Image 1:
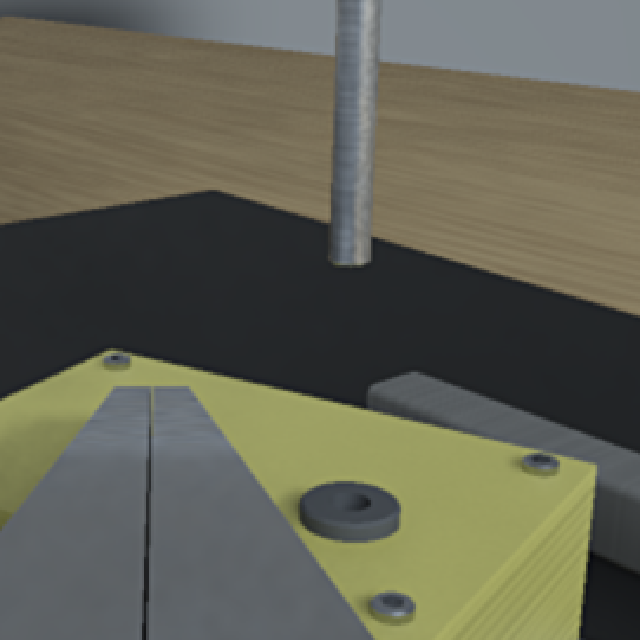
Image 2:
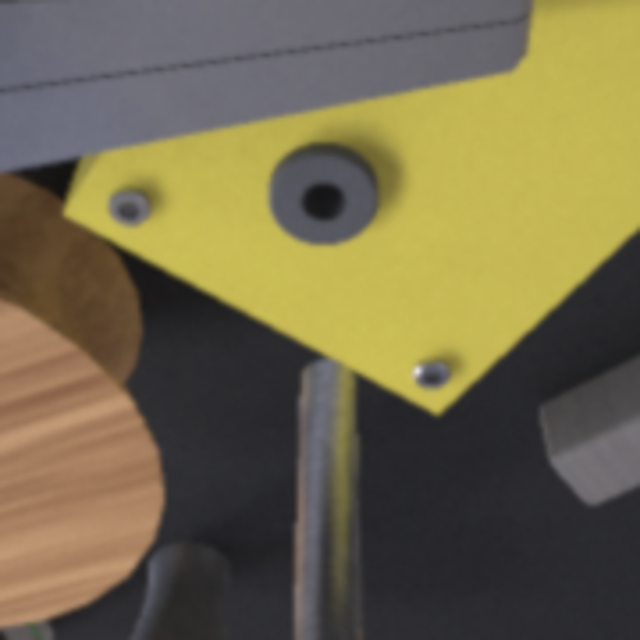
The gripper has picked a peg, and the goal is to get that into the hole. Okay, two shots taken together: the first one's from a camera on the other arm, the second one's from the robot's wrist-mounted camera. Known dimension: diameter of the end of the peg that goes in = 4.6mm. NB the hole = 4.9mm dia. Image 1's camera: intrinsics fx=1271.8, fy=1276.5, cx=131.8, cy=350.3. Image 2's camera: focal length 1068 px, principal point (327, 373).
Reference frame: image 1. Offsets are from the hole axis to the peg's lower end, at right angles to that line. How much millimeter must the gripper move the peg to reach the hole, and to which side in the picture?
1.1 mm to the right
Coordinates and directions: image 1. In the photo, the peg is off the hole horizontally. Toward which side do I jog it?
The right side
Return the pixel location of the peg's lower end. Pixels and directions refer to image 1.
(349, 261)
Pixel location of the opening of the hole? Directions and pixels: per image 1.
(350, 501)
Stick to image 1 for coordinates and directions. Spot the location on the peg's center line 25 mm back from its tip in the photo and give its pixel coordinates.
(358, 30)
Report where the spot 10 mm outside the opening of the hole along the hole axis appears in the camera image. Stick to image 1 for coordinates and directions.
(353, 423)
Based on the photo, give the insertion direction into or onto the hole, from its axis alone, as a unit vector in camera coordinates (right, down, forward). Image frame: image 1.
[0.02, 0.94, 0.34]
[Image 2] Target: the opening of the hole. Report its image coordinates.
(323, 202)
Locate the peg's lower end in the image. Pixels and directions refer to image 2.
(328, 377)
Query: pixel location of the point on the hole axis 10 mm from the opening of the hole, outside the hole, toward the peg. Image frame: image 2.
(323, 256)
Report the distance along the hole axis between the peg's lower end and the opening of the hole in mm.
29.5 mm
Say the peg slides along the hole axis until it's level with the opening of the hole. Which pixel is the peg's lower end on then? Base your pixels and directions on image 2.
(328, 193)
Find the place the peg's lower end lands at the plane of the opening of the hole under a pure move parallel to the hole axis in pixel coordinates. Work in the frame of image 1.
(340, 499)
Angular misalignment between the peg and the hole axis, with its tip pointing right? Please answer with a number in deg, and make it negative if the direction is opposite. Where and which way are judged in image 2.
0
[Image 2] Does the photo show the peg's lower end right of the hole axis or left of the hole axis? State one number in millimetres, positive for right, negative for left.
0.5
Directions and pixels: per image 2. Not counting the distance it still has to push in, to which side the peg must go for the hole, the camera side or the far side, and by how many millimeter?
To the far side, 1.1 mm.
